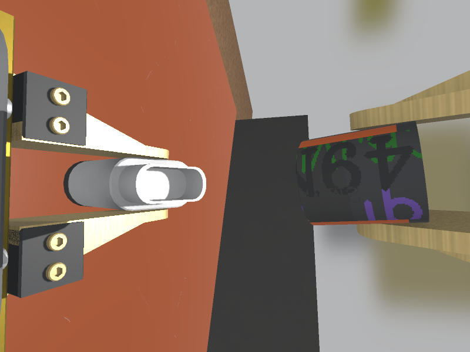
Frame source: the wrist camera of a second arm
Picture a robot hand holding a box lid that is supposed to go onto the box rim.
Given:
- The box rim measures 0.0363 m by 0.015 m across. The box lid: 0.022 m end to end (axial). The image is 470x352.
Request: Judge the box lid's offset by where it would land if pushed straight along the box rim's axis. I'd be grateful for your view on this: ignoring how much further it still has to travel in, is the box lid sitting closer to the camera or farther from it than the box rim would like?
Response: closer
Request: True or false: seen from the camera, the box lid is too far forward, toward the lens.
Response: True
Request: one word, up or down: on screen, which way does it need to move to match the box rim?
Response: down
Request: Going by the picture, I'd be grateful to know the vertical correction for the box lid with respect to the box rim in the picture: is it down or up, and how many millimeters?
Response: Down, 2.1 mm
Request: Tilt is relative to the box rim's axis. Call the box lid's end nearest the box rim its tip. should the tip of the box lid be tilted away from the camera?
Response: yes
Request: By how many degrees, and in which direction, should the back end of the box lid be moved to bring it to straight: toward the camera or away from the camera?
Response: 6°, toward the camera
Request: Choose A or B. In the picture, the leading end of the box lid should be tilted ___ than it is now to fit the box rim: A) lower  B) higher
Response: B
